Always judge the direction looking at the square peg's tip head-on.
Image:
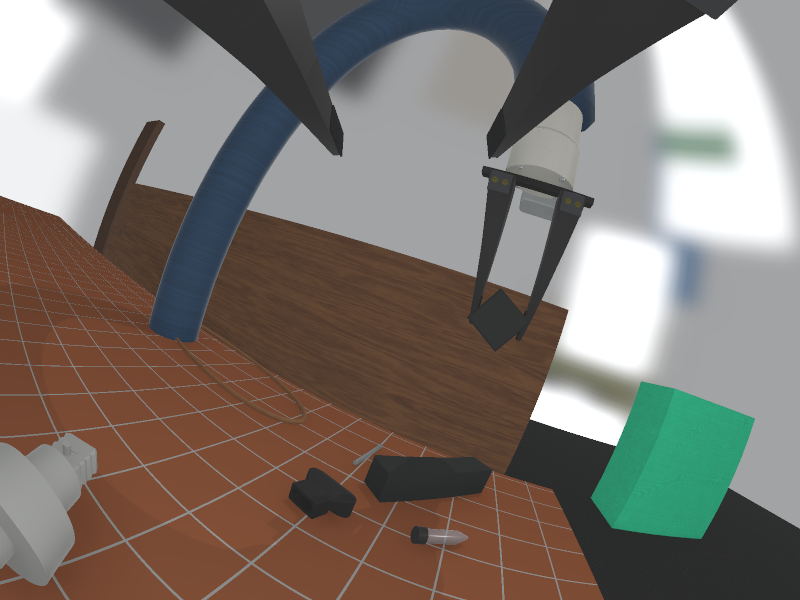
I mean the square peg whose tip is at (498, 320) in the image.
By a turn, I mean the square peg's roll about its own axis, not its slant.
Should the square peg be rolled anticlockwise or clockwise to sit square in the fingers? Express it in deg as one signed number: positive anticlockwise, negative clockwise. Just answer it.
31.2
